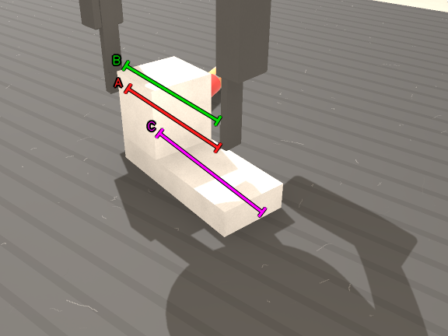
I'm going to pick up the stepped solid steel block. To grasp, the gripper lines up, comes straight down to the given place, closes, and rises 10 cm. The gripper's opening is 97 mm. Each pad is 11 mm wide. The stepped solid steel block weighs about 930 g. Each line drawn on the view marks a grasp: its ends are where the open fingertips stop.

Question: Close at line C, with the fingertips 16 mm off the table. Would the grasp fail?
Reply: Yes.
